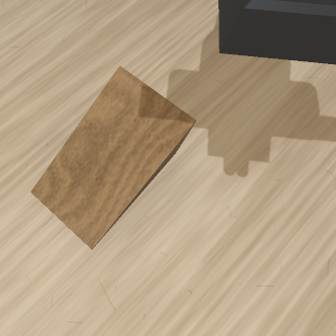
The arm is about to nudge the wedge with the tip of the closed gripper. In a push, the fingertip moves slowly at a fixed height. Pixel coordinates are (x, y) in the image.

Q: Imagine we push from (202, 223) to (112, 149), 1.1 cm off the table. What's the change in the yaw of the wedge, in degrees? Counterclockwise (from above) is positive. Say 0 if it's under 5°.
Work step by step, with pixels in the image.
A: In the image, it goes mostly left.
The center of mass is at (118, 150).
The push's line passes through the center of mass.
Pushing left, through the center of mass, slides it with almost no turn.
Answer: 0
